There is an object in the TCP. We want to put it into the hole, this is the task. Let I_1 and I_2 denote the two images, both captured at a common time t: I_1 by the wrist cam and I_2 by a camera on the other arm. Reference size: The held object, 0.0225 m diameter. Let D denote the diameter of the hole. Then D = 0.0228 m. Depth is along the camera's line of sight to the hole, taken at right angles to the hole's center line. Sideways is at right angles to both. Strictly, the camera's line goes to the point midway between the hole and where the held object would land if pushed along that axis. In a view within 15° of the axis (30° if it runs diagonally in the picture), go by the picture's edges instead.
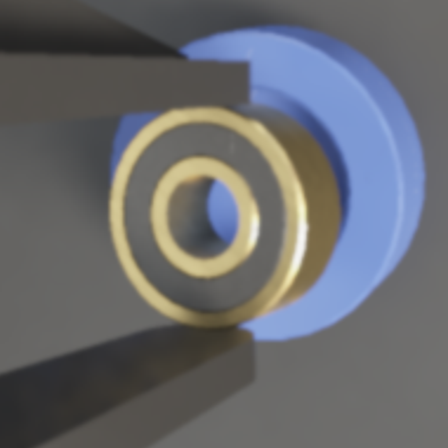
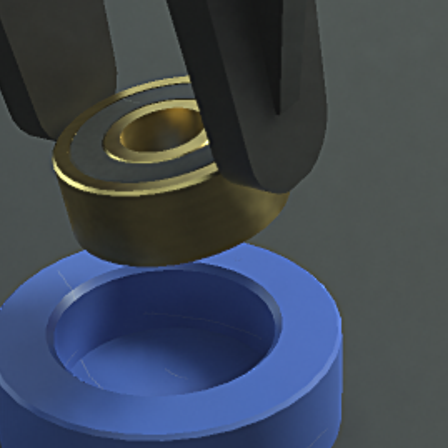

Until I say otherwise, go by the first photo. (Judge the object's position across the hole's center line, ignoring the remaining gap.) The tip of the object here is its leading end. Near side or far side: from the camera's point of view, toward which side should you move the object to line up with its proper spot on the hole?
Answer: Far side
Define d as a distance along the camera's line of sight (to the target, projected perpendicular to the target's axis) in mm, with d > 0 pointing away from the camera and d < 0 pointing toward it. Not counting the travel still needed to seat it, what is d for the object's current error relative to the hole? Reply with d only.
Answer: -3.7
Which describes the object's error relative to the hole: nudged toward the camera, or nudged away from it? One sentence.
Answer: It's nudged toward the camera.
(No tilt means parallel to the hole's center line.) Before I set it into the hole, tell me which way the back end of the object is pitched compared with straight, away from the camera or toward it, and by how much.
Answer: Away from the camera by 4.8°
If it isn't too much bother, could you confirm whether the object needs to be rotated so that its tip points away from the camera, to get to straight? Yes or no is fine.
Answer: Yes
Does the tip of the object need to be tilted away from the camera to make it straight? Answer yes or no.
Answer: yes
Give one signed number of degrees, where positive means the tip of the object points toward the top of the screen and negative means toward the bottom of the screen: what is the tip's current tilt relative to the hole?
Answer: -8.2
